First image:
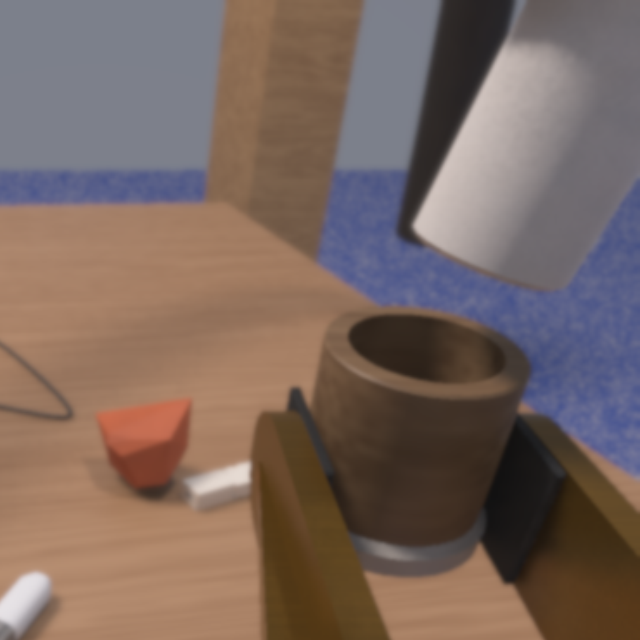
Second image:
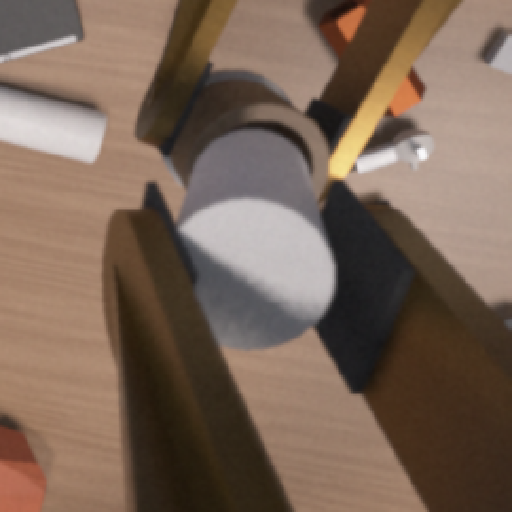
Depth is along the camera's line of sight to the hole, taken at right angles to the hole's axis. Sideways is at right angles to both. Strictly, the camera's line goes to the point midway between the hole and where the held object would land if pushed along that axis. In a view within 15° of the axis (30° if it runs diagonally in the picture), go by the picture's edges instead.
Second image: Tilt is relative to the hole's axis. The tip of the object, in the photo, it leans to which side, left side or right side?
right

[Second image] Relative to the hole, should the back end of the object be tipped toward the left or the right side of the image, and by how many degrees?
Toward the right side, 14 degrees

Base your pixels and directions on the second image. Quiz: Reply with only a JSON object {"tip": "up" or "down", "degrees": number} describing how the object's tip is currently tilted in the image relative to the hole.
{"tip": "down", "degrees": 4}

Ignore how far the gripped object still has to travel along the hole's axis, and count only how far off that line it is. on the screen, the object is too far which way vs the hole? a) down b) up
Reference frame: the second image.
b

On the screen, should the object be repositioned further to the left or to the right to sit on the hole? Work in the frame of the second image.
It should be repositioned further to the right.
